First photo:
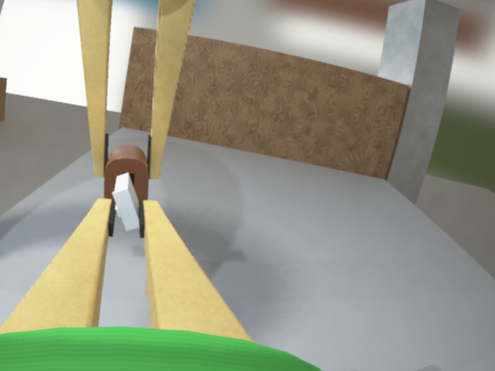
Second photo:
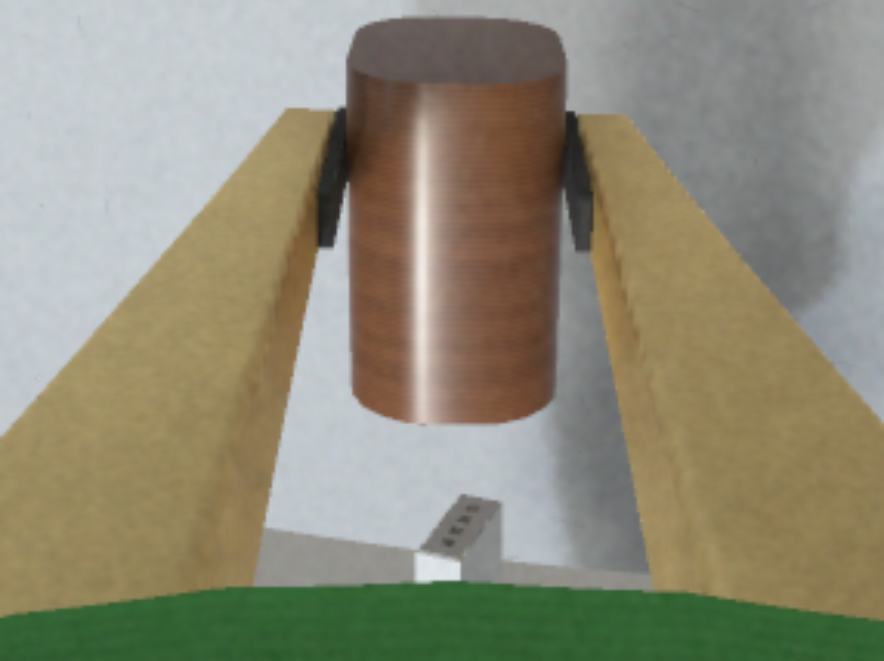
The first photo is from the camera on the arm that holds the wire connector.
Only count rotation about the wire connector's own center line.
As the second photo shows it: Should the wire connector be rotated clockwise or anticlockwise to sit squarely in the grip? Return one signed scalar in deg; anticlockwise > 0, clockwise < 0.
21
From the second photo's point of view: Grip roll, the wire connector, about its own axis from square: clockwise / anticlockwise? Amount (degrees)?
21° clockwise
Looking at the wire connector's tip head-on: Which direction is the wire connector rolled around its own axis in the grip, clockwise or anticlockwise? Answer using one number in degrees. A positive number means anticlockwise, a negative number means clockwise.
-21
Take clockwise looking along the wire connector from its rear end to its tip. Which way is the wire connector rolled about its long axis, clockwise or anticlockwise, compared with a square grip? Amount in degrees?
21° anticlockwise
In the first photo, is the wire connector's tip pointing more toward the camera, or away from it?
Away
